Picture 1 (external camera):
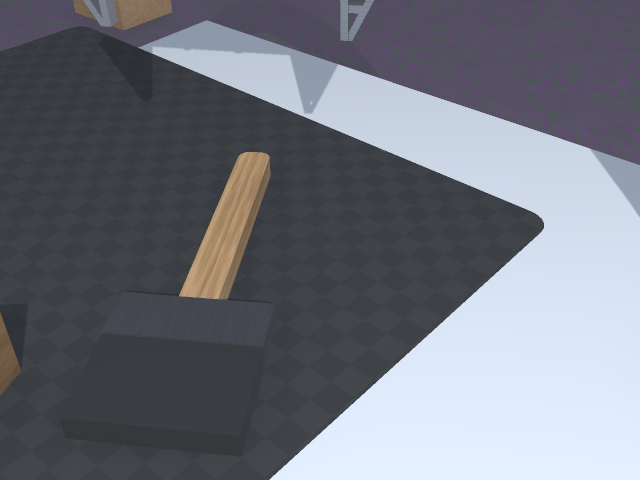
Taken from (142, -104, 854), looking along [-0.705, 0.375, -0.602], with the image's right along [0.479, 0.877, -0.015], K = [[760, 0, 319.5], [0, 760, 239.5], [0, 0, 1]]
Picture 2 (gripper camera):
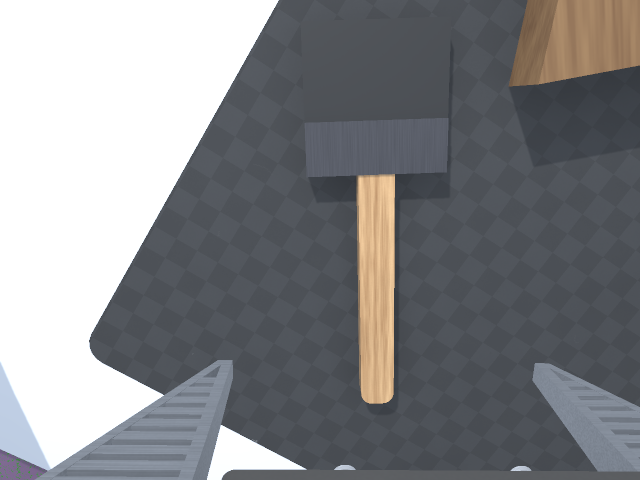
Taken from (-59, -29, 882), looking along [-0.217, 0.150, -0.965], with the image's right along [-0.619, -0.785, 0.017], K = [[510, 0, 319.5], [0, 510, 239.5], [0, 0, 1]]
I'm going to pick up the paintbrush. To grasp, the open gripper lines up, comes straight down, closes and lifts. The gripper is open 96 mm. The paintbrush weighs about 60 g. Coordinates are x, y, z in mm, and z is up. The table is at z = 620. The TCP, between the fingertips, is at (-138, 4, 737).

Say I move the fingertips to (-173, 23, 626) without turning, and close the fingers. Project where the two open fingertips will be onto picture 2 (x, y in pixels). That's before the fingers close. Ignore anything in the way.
(278, 330) and (452, 332)

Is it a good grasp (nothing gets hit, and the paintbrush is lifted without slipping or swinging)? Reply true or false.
true

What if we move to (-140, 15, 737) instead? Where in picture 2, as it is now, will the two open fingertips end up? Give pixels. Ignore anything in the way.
(208, 392) and (506, 395)

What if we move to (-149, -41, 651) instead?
(347, 240) and (550, 243)
